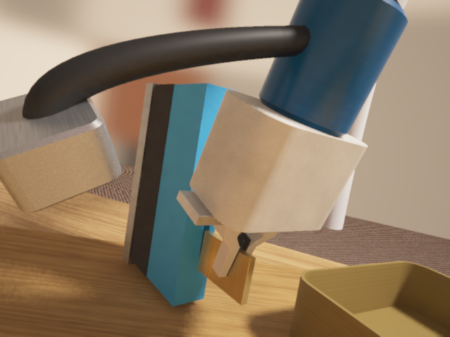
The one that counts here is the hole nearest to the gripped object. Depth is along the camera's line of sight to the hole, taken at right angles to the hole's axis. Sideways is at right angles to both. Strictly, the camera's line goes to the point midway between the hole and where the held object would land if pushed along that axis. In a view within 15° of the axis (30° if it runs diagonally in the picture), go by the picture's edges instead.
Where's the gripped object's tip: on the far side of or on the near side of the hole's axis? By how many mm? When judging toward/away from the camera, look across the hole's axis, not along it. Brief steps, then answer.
Tip at [203, 250], hole at [205, 238]
Gap along the axis ≈ 6.6 mm
Pushed straight in, it lands at [199, 246]
Its miss has a component of 0.4 px to the near side
Scale that way ≈ 1.01 px/mm
Offset = 0.4 / 1.01 = 0.4 mm
Final answer: near side, 0.4 mm
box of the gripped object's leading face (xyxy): [197, 230, 210, 269]
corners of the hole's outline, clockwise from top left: [205, 219], [211, 218], [204, 256], [199, 257]
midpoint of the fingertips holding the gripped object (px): [226, 270]
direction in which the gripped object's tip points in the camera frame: [-0.60, -0.16, 0.79]
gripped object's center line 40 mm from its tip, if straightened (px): [238, 274]
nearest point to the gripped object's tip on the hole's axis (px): [209, 241]
